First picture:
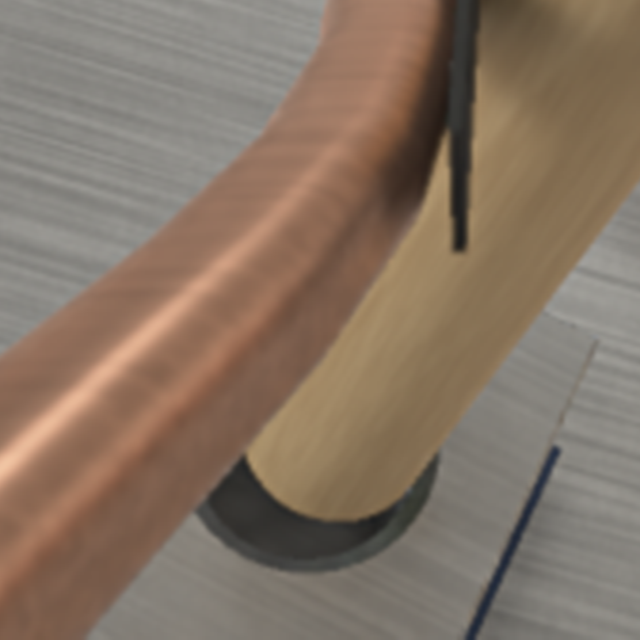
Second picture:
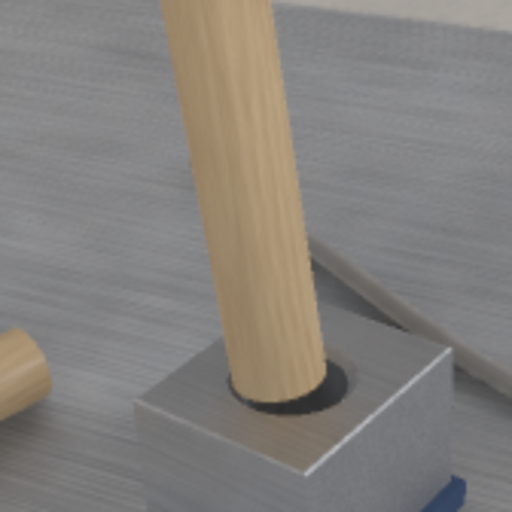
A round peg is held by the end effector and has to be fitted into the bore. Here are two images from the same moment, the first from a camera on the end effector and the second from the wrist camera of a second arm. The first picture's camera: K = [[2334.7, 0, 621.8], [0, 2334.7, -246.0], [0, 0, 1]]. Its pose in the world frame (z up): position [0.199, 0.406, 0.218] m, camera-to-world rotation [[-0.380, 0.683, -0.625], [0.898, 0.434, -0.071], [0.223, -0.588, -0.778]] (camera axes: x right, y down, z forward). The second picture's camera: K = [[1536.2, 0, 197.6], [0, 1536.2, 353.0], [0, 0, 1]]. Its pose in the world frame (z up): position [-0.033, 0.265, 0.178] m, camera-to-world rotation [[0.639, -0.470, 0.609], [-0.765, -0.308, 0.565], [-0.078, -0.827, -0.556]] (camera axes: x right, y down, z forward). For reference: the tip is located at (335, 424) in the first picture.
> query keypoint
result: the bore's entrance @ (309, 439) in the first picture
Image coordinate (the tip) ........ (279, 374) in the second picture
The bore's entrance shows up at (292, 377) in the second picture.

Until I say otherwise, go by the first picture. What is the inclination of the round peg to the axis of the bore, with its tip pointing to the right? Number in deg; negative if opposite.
-5.5
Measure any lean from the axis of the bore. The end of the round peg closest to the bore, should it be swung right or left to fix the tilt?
It should be swung right.
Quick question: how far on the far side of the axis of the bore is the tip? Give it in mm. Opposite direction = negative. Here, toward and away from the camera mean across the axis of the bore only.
1.5
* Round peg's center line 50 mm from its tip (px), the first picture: (509, 152)
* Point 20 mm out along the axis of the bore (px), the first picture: (341, 341)
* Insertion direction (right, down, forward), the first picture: [-0.22, 0.59, 0.78]
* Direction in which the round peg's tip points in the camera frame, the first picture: [-0.32, 0.57, 0.76]
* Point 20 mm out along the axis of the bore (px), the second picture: (287, 272)
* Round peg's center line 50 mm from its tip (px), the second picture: (230, 91)
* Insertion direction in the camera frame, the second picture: [0.08, 0.83, 0.56]
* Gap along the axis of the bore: 0.9 mm
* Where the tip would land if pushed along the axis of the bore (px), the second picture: (279, 379)
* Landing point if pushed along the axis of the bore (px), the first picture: (334, 428)
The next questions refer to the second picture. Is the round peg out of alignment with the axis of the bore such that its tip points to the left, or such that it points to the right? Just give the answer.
Right
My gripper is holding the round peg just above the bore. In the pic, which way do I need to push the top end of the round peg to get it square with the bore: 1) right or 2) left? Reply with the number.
1
